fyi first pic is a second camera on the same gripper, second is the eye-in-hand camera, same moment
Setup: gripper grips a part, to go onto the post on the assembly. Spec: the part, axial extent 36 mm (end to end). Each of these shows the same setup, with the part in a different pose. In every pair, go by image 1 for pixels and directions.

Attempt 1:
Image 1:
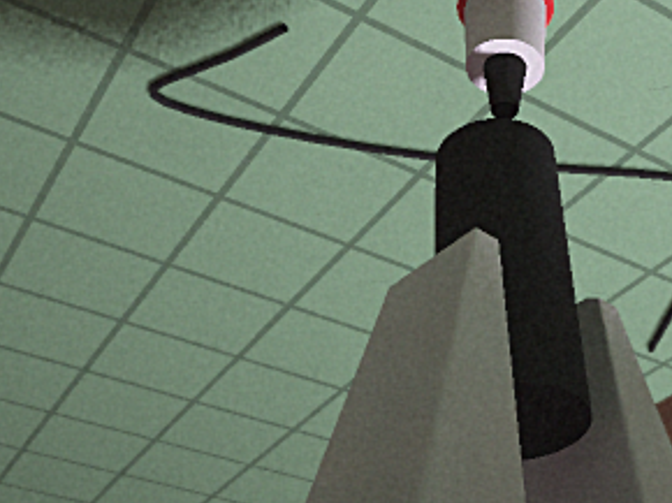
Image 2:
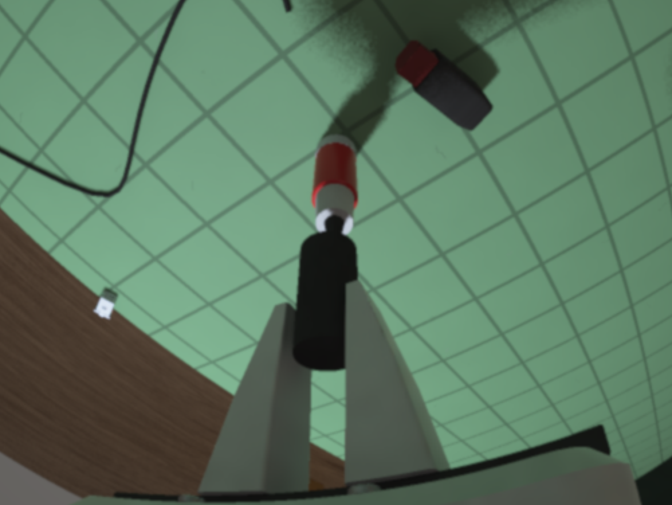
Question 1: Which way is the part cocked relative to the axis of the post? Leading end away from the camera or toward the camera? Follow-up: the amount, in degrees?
2° away

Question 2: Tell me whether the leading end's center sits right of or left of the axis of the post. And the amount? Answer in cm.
0.13 cm left
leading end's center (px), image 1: (495, 158)

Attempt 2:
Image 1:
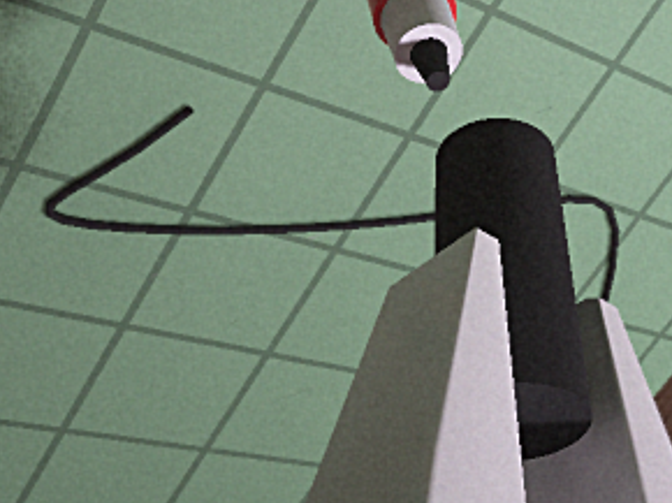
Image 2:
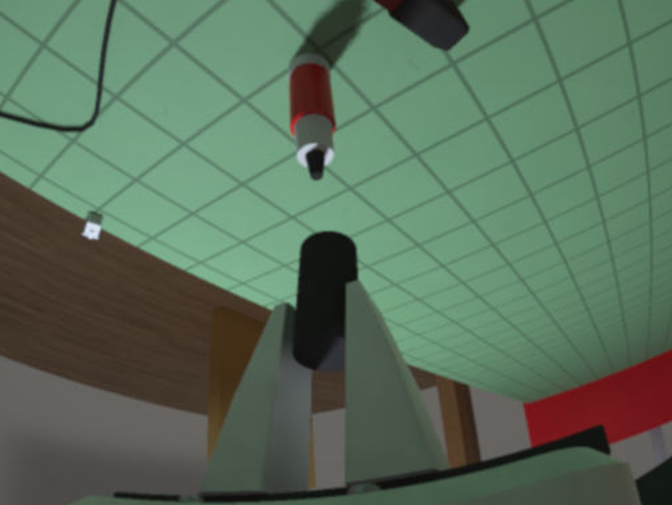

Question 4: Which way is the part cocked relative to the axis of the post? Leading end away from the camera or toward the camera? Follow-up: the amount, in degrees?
6° toward

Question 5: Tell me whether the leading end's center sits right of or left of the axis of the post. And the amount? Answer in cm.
0.40 cm right
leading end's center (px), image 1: (495, 158)

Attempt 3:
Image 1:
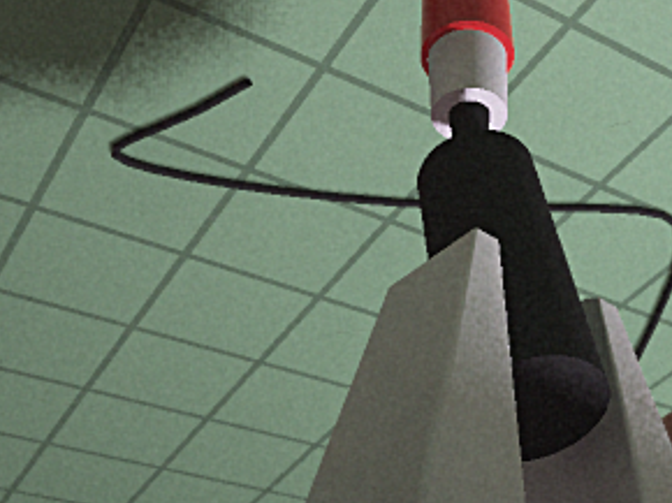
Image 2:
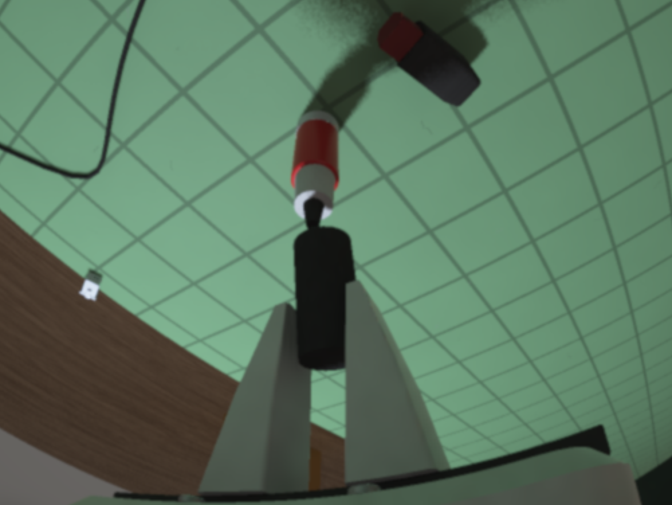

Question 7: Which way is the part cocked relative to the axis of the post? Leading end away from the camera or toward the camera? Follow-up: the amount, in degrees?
8° away

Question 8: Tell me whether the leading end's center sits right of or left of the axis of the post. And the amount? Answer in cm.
0.06 cm right
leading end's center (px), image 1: (475, 175)

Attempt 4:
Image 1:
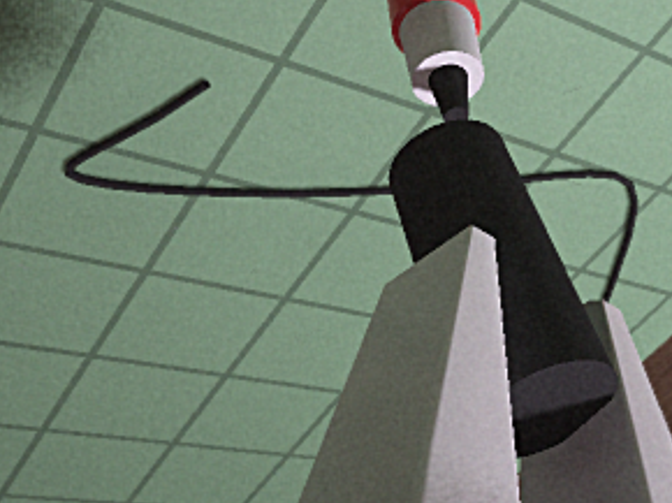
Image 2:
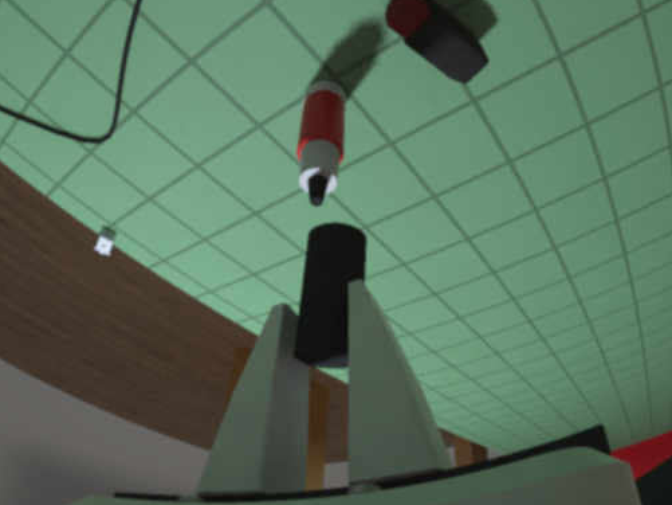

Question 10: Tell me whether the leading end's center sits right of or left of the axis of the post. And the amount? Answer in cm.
0.27 cm left
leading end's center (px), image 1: (447, 163)

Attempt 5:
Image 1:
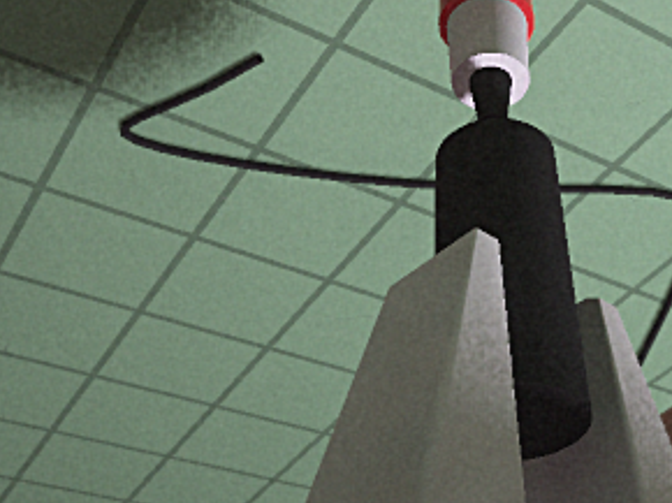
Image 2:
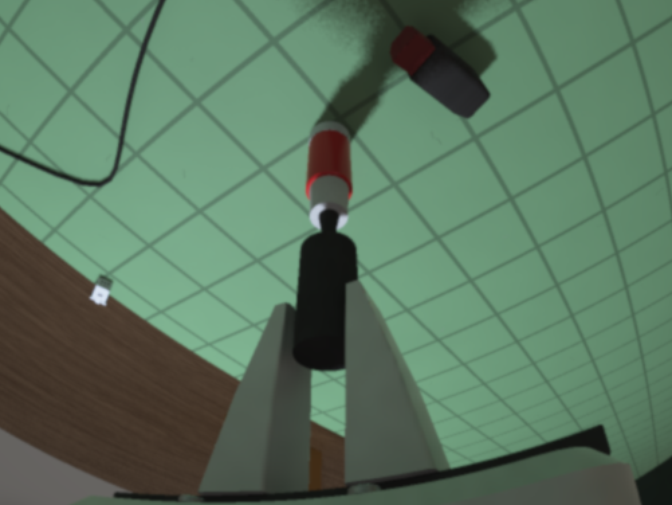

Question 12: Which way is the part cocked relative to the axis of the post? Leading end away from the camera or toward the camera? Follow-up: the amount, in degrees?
0°

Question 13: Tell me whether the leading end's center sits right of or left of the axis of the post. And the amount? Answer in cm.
0.00 cm
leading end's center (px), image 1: (495, 158)
